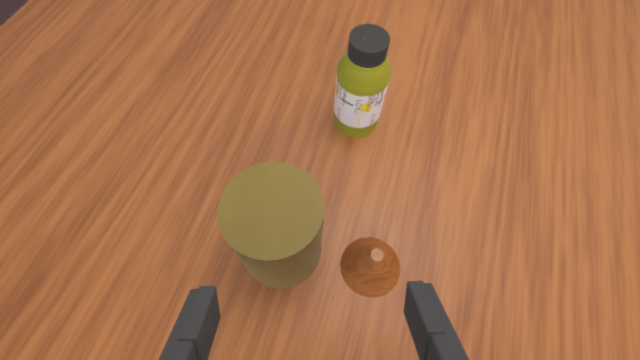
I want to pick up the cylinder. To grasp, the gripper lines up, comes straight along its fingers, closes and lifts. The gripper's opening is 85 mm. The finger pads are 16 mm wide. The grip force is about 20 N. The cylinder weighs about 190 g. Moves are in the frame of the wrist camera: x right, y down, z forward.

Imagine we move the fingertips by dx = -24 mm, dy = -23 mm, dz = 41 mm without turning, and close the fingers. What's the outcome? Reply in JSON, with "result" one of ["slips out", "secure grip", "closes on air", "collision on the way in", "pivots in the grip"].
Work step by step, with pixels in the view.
Open fingertips: (198, 236) and (346, 233)
Their height above the table: 63 mm
Way in: clear.
The fingers overlap it by 26 mm from their tips.
Width at the pads: 56 mm
Once gripped, the pads press on it about 10° from head-on.
Weight: about 190 g
Center of mass: (277, 231)
The pads can hold that.
Answer: {"result": "secure grip"}

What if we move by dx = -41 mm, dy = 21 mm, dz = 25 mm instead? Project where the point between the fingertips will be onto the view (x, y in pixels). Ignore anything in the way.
(236, 323)

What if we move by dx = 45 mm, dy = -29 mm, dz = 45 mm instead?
(390, 223)

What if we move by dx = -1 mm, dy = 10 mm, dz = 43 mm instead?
(312, 292)

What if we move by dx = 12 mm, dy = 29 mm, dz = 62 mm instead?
(333, 310)
